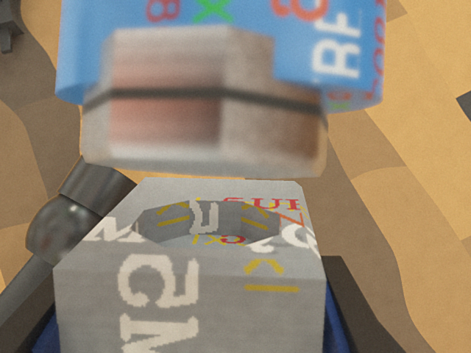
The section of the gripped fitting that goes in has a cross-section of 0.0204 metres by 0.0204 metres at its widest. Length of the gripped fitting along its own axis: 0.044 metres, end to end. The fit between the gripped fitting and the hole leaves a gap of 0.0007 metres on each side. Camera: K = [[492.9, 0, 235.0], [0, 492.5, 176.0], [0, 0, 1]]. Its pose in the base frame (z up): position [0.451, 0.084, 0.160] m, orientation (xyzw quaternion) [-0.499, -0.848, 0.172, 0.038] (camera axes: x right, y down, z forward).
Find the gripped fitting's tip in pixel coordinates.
(206, 169)
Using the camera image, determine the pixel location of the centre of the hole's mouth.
(207, 221)
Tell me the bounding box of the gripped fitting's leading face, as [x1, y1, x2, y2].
[89, 157, 318, 178]
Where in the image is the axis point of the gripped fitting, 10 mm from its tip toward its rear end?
(212, 60)
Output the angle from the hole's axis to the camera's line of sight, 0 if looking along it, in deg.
71
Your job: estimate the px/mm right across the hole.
6.6
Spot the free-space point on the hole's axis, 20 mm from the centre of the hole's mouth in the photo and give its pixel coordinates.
(207, 87)
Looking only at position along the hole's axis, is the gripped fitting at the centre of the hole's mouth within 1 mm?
No
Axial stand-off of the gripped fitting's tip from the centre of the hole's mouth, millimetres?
14 mm
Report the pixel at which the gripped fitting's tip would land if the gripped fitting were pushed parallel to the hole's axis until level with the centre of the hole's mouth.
(206, 315)
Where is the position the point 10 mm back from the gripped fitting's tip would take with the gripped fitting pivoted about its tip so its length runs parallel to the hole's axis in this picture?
(206, 54)
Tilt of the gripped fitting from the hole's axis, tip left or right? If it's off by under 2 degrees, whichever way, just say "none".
Left
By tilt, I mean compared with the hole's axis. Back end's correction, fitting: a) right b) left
b
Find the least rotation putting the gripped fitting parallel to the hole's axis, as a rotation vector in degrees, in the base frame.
[-7, 16, 0]
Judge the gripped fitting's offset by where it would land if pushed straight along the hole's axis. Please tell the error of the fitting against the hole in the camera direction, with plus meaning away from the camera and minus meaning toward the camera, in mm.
-28 mm
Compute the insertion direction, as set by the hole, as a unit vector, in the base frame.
[0.76, 0.36, -0.54]
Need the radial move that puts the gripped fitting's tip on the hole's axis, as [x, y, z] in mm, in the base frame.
[-11.3, -11.1, -23.1]
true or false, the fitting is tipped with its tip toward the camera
true
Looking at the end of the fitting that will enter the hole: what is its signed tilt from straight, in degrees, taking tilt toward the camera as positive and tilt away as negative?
17°
